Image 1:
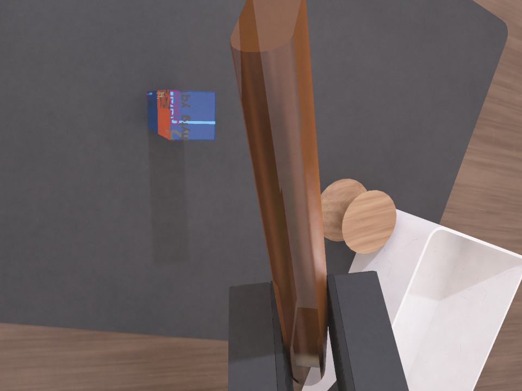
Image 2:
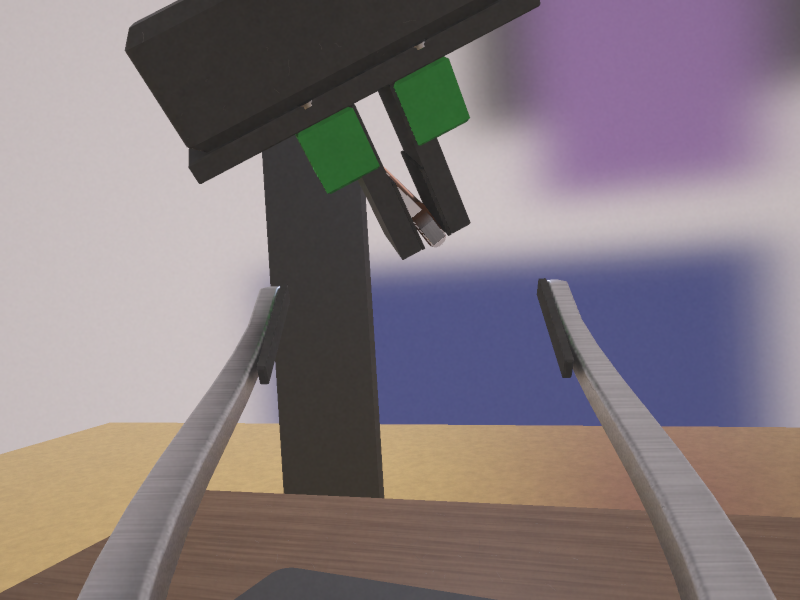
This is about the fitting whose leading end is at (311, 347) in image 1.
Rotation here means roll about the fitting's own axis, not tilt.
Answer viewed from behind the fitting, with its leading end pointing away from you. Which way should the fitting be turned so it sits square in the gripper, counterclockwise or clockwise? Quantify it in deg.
Counterclockwise, 12°

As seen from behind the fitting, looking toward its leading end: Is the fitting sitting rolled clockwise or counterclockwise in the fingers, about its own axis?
Clockwise

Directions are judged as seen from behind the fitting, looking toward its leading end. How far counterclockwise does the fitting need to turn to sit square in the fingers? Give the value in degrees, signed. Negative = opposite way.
12

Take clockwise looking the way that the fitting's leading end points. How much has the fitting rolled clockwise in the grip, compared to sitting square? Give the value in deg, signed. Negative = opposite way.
12
